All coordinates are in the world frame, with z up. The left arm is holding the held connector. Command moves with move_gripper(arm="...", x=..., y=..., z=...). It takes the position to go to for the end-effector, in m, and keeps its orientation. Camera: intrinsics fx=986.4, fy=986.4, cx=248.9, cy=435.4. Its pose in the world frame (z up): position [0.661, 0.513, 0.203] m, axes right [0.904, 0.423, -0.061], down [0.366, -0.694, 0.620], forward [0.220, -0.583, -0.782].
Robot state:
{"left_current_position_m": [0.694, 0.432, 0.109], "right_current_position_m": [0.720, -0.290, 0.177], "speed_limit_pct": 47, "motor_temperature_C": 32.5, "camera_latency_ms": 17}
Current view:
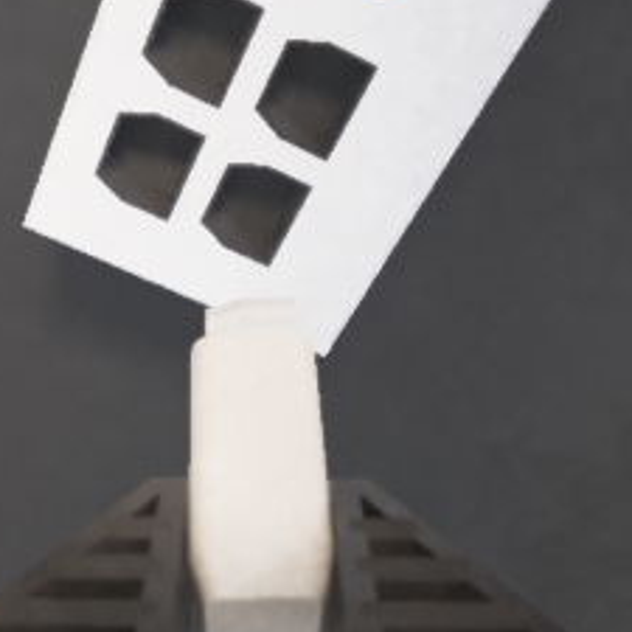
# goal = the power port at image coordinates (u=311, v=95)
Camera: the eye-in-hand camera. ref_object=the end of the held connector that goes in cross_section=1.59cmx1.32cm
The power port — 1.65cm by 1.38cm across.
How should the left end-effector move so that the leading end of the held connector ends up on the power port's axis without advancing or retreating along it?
move_gripper(arm="left", x=0.692, y=0.456, z=0.109)
